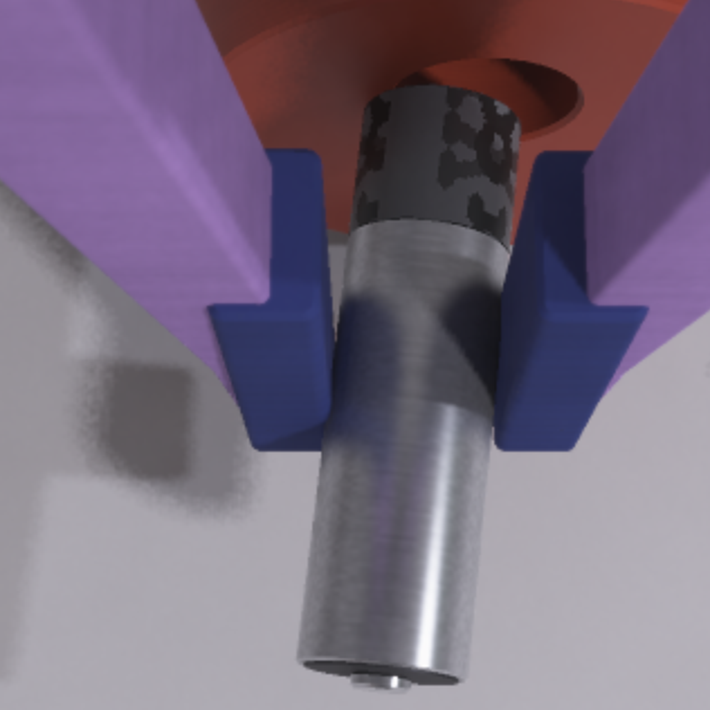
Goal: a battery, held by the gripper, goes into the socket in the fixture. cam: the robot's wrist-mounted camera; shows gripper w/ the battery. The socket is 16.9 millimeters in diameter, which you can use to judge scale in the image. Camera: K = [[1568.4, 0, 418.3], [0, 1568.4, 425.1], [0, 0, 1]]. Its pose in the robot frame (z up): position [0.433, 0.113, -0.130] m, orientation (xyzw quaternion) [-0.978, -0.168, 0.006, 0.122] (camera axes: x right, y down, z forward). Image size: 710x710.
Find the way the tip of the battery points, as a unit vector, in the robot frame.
[-0.23, 0.97, 0.00]
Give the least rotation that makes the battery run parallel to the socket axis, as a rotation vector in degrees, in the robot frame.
[0, 0, 6]
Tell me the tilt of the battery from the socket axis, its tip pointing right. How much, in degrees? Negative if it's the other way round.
6
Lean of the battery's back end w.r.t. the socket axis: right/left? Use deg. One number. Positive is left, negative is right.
6
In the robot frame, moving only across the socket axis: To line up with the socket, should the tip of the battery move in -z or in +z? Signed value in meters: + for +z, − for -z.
0.0011
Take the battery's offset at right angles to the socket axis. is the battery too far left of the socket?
yes
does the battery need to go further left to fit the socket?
no
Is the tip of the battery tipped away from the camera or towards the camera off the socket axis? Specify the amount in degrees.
Away, 1 degree
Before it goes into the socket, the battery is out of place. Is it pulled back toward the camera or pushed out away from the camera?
Pushed out
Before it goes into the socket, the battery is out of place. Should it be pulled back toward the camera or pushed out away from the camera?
Pulled back
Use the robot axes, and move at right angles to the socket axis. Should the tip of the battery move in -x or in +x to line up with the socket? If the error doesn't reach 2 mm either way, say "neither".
+x
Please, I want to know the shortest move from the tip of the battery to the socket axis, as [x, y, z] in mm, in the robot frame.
[3.5, 1.2, 1.1]
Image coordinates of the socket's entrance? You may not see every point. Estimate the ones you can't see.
x=484, y=104
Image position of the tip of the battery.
x=442, y=118
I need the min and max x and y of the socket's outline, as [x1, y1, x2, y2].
[391, 61, 578, 143]
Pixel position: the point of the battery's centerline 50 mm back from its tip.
x=381, y=674
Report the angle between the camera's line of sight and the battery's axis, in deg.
65 degrees
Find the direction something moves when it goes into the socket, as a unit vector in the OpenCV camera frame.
[-0.01, -0.97, 0.24]
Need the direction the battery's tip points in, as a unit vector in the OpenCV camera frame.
[0.10, -0.96, 0.25]
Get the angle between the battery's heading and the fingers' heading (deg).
90 degrees
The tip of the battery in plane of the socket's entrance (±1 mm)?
Yes
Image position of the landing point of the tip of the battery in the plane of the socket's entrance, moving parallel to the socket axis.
x=442, y=109
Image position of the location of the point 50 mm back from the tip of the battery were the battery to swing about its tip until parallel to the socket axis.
x=448, y=678
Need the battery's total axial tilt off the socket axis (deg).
6 degrees
